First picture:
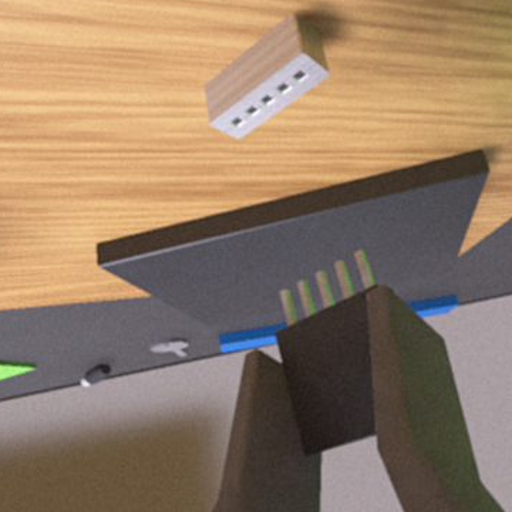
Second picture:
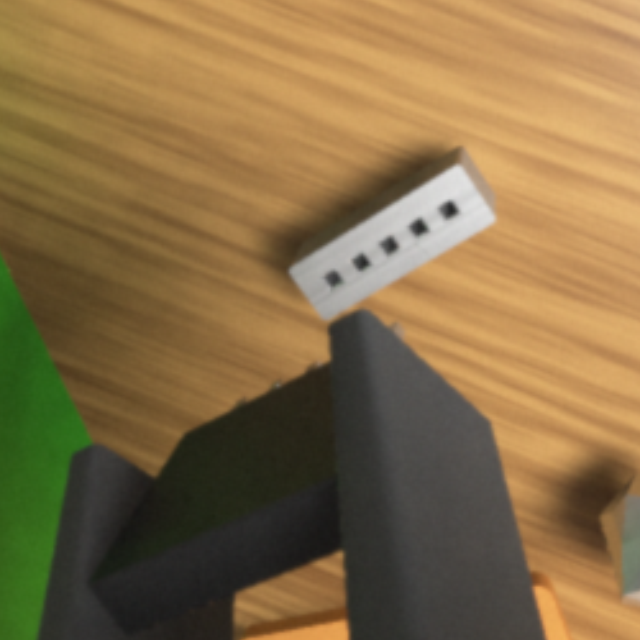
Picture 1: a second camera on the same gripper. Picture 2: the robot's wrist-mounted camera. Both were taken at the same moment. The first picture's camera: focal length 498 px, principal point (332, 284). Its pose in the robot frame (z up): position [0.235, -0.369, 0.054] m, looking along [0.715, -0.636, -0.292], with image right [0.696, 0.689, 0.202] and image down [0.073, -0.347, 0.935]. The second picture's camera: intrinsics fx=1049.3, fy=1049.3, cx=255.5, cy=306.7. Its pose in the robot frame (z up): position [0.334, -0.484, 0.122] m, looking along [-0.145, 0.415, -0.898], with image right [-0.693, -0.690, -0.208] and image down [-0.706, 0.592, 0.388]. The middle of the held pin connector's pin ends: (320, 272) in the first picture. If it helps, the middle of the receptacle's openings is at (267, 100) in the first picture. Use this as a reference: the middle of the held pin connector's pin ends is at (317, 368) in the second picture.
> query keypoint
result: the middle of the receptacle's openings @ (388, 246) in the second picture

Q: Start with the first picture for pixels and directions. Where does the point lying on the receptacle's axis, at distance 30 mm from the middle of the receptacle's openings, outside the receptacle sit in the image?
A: (290, 214)

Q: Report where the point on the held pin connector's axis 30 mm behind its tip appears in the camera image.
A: (360, 413)

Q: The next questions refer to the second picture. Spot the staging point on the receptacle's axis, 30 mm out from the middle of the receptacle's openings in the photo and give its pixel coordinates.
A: (365, 328)

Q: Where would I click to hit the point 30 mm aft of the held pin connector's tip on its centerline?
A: (239, 530)

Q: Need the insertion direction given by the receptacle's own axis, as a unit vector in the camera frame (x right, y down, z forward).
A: [0.21, -0.39, 0.90]

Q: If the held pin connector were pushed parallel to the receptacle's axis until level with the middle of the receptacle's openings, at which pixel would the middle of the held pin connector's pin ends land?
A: (363, 237)

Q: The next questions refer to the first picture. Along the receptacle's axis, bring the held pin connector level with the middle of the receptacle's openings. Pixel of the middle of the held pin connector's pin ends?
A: (283, 100)

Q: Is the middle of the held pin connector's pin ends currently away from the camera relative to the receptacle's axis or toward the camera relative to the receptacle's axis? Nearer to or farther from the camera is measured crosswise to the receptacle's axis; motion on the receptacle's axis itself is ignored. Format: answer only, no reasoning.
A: Away

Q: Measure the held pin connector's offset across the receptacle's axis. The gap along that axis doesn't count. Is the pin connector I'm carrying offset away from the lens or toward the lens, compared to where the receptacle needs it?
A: It's offset away from the lens.

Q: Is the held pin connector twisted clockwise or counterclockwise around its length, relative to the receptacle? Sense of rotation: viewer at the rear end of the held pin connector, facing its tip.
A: Clockwise

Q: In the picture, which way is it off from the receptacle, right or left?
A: right

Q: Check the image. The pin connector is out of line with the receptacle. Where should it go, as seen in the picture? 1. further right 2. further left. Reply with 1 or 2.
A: 2

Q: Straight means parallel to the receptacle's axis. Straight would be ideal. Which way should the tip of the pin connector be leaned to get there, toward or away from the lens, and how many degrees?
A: Toward the lens, 2°

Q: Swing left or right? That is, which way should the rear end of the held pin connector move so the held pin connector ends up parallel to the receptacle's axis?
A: Left

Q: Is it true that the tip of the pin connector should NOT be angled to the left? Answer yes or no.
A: yes
